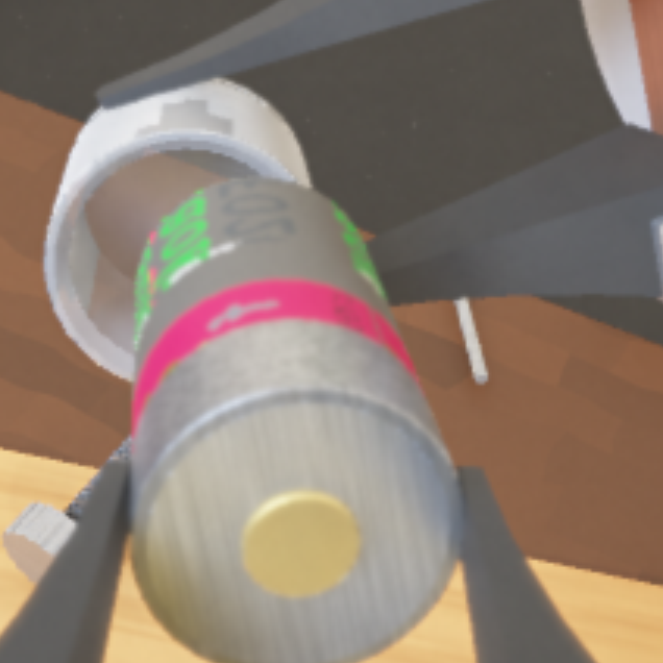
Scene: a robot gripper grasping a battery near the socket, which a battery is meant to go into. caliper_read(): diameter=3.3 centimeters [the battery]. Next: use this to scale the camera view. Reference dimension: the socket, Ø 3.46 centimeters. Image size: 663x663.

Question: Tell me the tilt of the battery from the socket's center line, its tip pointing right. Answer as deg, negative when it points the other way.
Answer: -1.6

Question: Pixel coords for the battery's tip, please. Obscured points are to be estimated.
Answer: (254, 286)

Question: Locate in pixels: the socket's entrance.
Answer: (186, 265)

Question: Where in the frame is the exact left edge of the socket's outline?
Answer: (68, 272)

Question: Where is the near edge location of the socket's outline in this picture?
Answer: (180, 153)

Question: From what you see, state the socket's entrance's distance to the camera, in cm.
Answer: 20.0 cm

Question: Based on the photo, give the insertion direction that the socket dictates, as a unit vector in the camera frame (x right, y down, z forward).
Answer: [-0.10, -0.28, 0.96]

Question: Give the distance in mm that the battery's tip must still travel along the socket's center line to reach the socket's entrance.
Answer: 11.2 mm

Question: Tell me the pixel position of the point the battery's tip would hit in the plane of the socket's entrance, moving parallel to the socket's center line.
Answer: (251, 257)
